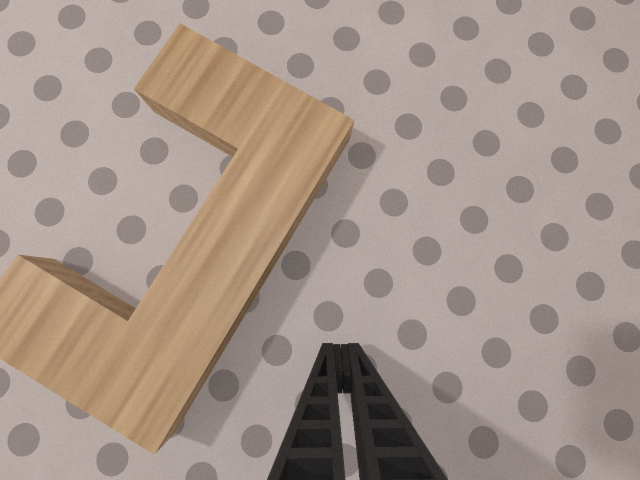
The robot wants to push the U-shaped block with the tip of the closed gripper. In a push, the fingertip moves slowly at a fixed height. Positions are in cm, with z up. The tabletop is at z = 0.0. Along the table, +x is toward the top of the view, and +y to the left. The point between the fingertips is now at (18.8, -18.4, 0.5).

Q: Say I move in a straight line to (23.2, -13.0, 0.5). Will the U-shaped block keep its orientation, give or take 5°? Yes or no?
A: Yes

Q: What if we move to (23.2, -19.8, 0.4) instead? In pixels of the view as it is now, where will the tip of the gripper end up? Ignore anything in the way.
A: (376, 230)

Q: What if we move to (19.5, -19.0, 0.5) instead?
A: (357, 333)
